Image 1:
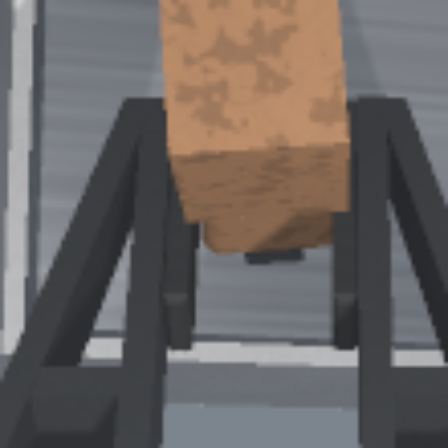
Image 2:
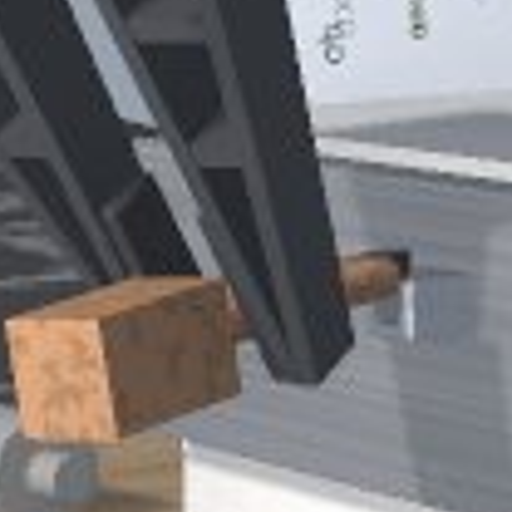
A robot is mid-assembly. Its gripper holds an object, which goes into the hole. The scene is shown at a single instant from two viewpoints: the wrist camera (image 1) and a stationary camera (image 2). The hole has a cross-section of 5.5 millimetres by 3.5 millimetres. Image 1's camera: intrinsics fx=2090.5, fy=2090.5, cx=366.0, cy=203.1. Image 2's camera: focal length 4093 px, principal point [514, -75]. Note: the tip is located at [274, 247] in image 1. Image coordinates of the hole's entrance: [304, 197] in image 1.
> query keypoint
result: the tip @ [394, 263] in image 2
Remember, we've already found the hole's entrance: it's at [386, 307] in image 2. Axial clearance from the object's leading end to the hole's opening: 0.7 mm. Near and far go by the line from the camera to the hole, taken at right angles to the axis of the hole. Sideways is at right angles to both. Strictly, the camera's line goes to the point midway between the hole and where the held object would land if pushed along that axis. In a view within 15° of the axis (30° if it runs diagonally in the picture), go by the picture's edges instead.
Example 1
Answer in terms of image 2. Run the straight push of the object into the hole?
Not yet. Swing the object's back end 8.5 degrees up in the image and 17.3 degrees away from the camera, pivoting on its tip. Twist it 3.7 degrees clockwise, as seen from its back end. Shift the object 4.1 mm down in the image and 3.5 mm away from the camera. Then slide it straight in.

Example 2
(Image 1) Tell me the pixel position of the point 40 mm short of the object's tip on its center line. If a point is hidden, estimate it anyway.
[257, 98]

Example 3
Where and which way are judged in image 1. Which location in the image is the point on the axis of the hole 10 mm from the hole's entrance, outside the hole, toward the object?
[341, 176]

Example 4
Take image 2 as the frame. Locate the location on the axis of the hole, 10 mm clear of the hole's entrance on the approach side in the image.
[297, 318]

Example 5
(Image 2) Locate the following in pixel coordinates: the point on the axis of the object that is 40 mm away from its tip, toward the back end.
[108, 363]

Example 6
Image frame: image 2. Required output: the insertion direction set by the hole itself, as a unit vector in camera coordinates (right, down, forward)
[0.83, -0.05, 0.55]

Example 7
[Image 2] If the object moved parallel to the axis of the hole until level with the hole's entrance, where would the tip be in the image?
[401, 263]

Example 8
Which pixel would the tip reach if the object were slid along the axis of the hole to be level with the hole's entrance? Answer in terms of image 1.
[272, 248]

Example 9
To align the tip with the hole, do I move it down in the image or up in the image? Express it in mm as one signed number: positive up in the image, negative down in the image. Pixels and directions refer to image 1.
2.6

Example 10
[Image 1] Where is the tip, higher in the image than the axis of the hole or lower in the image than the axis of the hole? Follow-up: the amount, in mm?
lower, 2.6 mm
